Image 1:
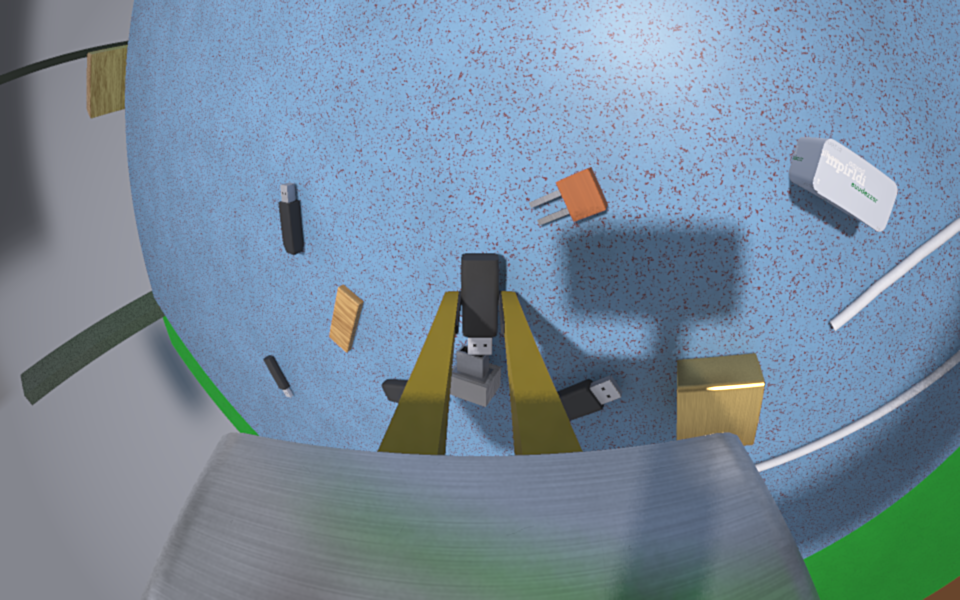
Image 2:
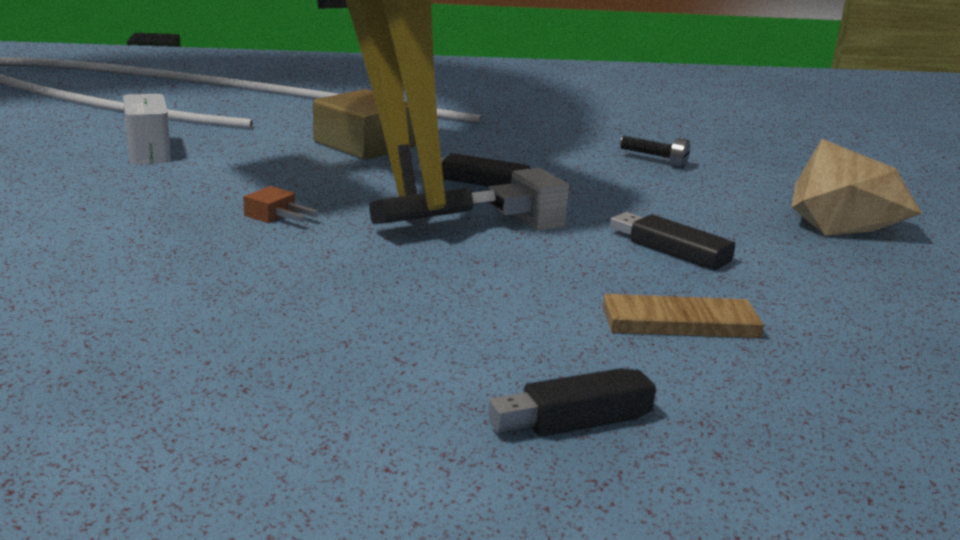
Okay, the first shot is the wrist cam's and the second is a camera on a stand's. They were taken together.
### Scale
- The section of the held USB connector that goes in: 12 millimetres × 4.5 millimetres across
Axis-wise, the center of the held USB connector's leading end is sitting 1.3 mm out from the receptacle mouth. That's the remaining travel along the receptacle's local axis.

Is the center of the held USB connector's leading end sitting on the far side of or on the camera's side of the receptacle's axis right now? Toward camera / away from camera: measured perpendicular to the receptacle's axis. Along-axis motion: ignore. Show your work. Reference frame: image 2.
Image 2: tip at [488, 197], receptacle at [496, 200]
Image 1: tip at [480, 352], receptacle at [472, 351]
Let g be the gap along the axis, d the offset away from image 2's camera, and s the offset downward in image 2
s ≈ -2.1 mm
In image 2 it looks 3.1 mm out along the axis: 0.87 g + 0.49 d = 3.1
In image 1 it looks 3.8 mm across the axis (right is positive): 1.0 d + 0.08 s = 3.8
Solving: g = 1.3 mm, d = 4.0 mm
Answer: far side
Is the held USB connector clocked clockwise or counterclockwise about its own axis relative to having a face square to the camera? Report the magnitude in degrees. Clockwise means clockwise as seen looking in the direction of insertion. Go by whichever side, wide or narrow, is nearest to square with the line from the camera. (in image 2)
3° counterclockwise
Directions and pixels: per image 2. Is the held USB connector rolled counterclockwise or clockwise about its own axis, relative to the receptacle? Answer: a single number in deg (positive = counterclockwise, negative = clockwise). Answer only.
26
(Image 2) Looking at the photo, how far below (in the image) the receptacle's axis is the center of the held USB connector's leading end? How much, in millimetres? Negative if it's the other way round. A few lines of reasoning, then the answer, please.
Tip at [488, 197], receptacle at [496, 200]
Gap along the axis ≈ 1.3 mm
Pushed straight in, it lands at [491, 196]
Its miss has a component of 4.8 px up in the image
Scale that way ≈ 2.33 px/mm
Offset = 4.8 / 2.33 = 2.1 mm
Answer: -2.1
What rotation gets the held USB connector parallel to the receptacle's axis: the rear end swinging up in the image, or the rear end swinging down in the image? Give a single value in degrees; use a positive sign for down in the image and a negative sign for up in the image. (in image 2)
0
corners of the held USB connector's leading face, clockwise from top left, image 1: [468, 349], [491, 349], [491, 354], [468, 354]
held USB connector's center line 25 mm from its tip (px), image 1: [480, 309]
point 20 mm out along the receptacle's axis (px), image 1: [472, 318]
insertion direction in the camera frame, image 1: [0.00, 0.88, 0.48]
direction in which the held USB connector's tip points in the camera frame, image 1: [0.00, 0.88, 0.48]
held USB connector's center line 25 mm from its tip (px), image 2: [436, 204]
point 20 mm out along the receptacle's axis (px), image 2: [455, 206]
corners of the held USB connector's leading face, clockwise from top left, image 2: [481, 193], [494, 190], [496, 200], [482, 203]
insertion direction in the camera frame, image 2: [0.87, -0.15, 0.47]
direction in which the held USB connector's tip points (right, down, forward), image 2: [0.87, -0.15, 0.47]
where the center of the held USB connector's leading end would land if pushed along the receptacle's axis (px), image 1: [480, 354]
